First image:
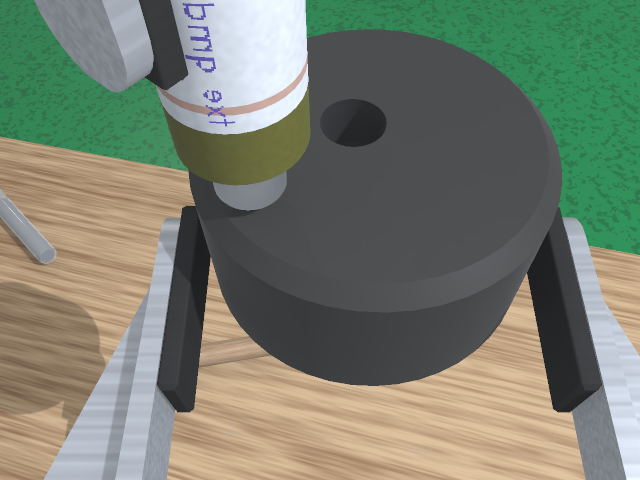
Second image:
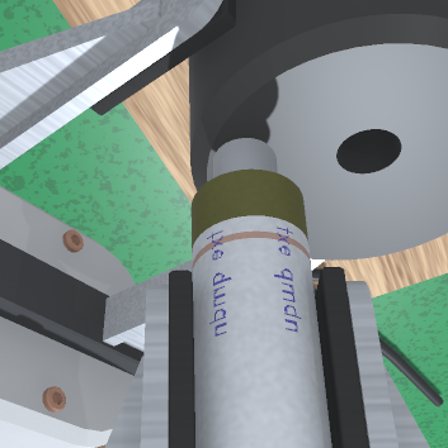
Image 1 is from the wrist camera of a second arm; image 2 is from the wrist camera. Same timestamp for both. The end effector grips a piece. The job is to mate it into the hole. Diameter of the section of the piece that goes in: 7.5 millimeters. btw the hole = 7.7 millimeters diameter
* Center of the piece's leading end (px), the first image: [251, 182]
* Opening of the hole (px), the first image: [353, 122]
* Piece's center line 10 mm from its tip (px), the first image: [238, 109]
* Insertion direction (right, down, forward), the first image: [0.01, 0.56, 0.83]
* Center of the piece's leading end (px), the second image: [244, 159]
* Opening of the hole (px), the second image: [368, 152]
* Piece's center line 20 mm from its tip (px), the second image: [253, 304]
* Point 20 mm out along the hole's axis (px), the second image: [393, 292]
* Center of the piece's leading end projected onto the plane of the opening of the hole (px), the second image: [243, 147]
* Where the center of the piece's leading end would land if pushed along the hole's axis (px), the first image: [253, 194]

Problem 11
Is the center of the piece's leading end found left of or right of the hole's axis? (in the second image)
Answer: Left

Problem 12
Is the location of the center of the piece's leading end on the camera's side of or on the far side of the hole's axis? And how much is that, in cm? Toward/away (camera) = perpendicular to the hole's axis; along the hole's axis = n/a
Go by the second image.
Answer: 0.41 cm to the camera's side

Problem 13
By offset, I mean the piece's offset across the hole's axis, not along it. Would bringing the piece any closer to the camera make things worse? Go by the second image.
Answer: Yes
